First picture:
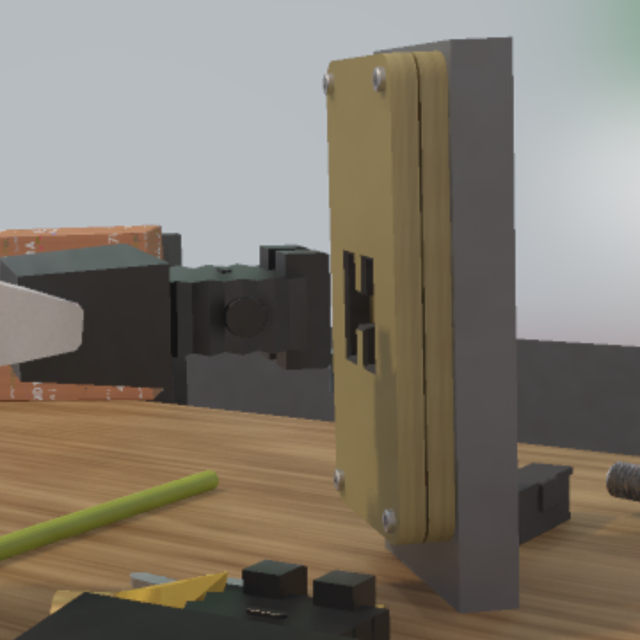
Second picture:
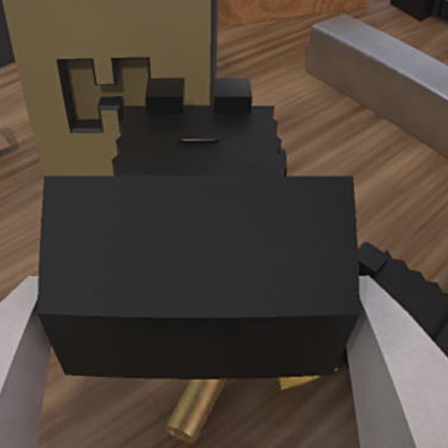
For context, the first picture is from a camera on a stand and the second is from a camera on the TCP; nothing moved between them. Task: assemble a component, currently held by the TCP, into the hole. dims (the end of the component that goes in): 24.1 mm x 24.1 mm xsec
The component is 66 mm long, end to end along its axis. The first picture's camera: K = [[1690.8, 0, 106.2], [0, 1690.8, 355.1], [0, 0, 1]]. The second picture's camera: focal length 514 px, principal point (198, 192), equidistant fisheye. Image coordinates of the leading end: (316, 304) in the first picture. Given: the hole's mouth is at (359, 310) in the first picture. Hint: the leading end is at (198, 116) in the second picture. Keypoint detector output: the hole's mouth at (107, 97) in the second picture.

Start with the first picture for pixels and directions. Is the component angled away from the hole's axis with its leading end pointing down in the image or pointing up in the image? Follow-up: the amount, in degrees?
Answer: down, 1°
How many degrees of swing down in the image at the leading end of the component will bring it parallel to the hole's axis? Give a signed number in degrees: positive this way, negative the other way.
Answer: -1
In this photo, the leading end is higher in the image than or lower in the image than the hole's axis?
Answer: higher
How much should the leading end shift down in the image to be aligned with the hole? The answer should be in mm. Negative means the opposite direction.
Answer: 1.9
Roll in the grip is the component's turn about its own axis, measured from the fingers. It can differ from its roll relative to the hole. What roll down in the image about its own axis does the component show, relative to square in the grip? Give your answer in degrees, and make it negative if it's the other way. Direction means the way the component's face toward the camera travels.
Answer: 0
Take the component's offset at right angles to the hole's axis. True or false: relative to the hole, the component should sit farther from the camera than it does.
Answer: True
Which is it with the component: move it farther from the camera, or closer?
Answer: Move it farther from the camera, 27.1 mm.
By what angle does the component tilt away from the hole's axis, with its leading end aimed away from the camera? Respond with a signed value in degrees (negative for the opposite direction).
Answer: 1
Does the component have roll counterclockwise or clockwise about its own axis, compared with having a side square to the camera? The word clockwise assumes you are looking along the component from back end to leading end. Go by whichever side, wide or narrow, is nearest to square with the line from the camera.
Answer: clockwise
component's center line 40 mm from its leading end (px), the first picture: (131, 311)
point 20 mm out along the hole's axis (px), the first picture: (274, 315)
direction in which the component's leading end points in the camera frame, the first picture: [0.99, -0.04, 0.13]
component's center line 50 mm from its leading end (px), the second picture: (198, 274)
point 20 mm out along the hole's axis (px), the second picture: (94, 140)
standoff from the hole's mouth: 16.5 mm
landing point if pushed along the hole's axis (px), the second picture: (199, 81)
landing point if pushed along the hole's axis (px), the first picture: (391, 300)
